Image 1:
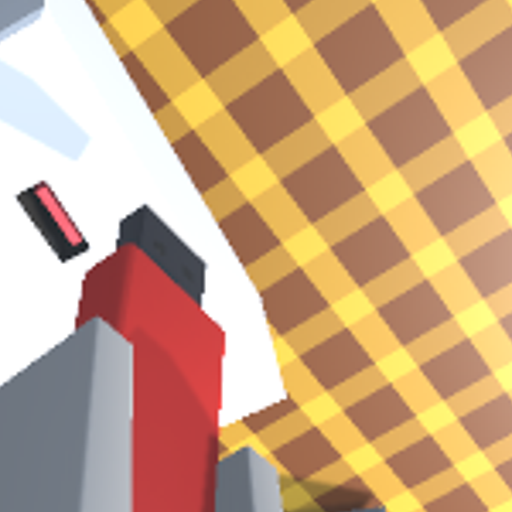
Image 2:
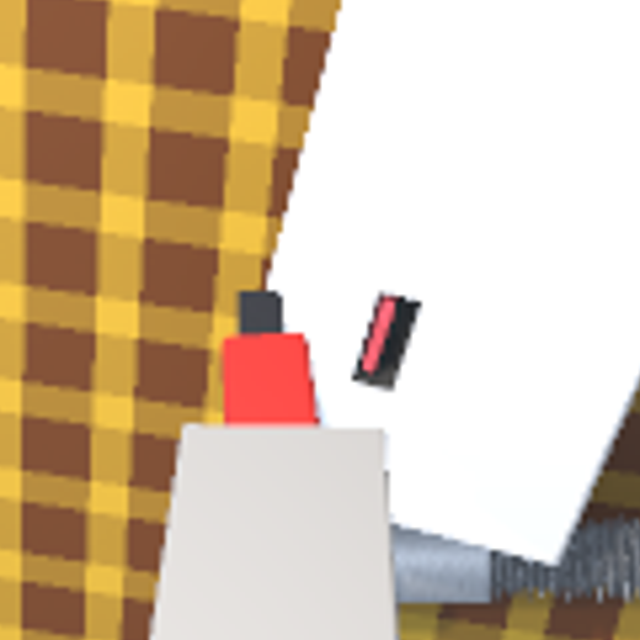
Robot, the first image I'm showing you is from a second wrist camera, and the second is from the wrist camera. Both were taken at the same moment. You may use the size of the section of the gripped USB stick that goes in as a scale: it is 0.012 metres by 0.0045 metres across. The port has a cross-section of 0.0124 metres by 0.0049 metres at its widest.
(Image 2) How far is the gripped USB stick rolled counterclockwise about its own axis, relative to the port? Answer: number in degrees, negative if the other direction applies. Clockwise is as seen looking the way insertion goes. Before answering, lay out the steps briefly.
Across its leading end, its midline runs from x=237, y=339 to x=280, y=337
Matched to the port, that would run from x=237, y=335 to x=280, y=341
So it's rolled about 13° counterclockwise
Answer: +13
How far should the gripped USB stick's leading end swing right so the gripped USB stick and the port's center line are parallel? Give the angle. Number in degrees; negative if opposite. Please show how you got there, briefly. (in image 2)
Leading end at x=258, y=338
10 mm back along its center line: x=264, y=395
If it were straight, that would be at x=245, y=392
The difference has a component of 19.3 px right
At about 10.29 px/mm, that's 19.3 / 10.29 = 1.9 mm
Its back end leans asin(1.9 / 10) = 11° that way, so its leading end points left
Answer: +11
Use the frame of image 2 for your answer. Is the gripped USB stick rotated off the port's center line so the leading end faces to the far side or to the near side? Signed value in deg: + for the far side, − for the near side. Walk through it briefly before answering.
If it were straight, the gripped USB stick would be seen about 33° from end-on
It's seen about 34° from end-on
Its back end leans 34 - 33 = 1° to the far side, so its leading end points to the near side
Answer: -1
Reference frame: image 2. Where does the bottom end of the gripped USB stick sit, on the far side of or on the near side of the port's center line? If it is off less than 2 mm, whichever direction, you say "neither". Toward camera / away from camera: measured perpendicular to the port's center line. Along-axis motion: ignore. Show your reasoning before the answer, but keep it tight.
Image 2: leading end at x=258, y=338, port at x=386, y=342
Image 1: leading end at x=163, y=241, port at x=53, y=222
Let g be the gap along the axis, d the offset away from image 2's camera, and s the offset to the right in image 2
s ≈ -13.4 mm
In image 2 it looks 1.2 mm out along the axis: 0.53 g + 0.84 d + 0.06 s = 1.2
In image 1 it looks 2.8 mm out along the axis: 0.51 g - 0.71 d + 0.48 s = 2.8
Solving: g = 11.4 mm, d = -4.8 mm
Answer: Near side
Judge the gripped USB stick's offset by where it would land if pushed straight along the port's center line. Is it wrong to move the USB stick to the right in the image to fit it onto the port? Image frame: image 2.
No
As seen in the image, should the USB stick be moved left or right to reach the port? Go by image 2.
Right
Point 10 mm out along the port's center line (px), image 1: x=55, y=262
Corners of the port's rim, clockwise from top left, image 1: x=13, y=196, x=44, y=178, x=92, y=248, x=62, y=264
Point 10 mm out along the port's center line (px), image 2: x=379, y=392
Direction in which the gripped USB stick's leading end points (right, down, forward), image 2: [-0.06, -0.56, 0.83]
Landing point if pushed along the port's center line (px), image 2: x=273, y=283
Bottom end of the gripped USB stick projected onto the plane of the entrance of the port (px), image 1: x=156, y=196
